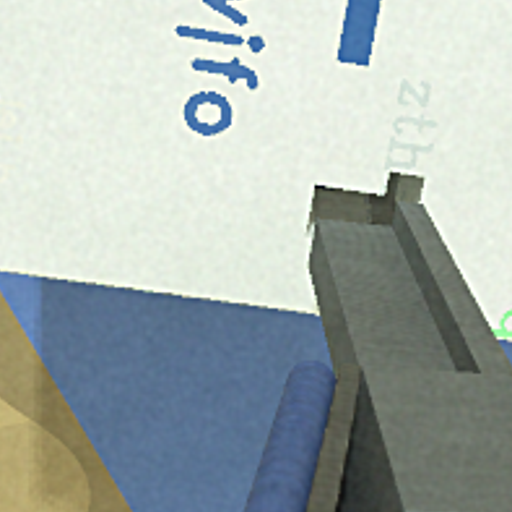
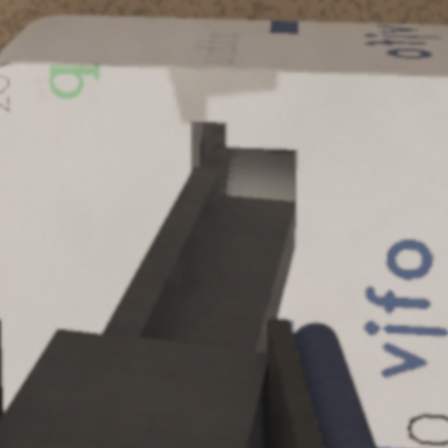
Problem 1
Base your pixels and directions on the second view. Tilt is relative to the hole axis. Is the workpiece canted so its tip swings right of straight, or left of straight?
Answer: Right

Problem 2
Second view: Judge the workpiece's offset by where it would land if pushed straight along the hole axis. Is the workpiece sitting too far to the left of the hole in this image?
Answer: No

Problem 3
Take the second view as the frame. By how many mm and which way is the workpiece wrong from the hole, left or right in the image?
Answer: 0.7 mm right

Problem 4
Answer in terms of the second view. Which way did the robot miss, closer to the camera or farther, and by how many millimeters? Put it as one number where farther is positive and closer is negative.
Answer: +1.1 mm

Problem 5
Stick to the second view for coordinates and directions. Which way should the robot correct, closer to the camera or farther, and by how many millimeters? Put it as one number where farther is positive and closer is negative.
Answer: -1.1 mm
